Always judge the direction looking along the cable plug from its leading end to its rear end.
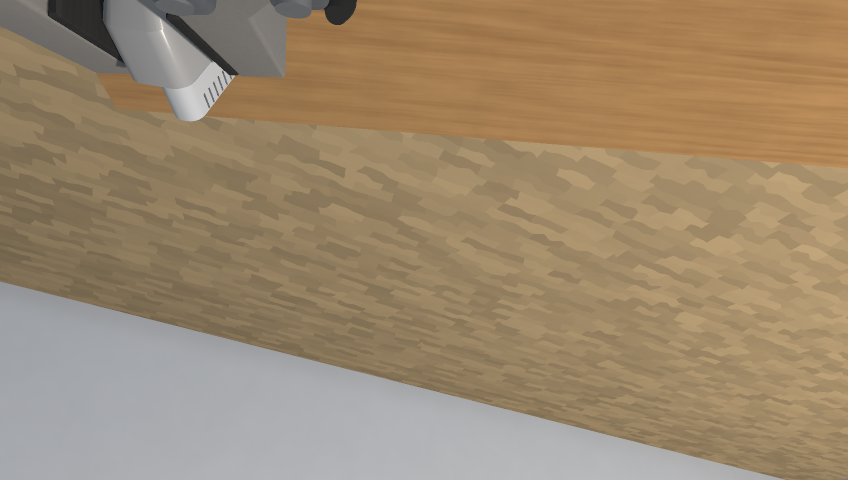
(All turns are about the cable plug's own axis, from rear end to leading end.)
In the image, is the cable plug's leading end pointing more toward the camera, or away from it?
away

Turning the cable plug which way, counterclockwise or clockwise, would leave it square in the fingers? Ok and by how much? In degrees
clockwise, 13°
